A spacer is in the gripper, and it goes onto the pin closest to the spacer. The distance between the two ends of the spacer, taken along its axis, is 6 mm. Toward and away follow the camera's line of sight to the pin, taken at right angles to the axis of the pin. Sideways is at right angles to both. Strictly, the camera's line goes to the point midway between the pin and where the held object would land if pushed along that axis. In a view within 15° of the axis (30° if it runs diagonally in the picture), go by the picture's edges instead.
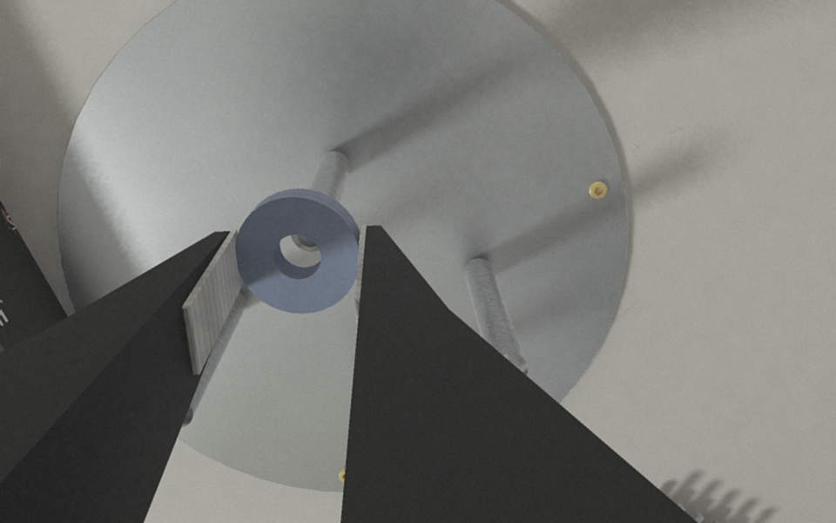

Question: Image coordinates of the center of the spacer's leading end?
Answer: [302, 246]
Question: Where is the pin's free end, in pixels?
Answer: [310, 234]
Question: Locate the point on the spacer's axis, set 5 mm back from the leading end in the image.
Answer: [298, 255]
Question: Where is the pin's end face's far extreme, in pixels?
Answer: [306, 246]
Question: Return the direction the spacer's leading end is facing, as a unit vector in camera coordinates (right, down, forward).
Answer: [0.02, -0.37, 0.93]
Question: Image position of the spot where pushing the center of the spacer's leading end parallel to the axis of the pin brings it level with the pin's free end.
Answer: [305, 238]
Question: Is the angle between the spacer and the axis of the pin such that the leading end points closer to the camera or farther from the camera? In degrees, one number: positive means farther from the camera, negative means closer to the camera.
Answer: -2
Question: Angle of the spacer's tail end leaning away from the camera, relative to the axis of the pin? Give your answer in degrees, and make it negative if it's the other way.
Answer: 2
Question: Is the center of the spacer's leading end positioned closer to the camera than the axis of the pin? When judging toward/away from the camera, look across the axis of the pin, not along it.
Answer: No
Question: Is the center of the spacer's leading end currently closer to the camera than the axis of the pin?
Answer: No
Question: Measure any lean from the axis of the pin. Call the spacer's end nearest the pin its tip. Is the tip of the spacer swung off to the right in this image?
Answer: Yes.
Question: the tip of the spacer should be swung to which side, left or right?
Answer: left
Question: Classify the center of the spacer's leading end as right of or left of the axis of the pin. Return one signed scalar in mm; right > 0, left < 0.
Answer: -1
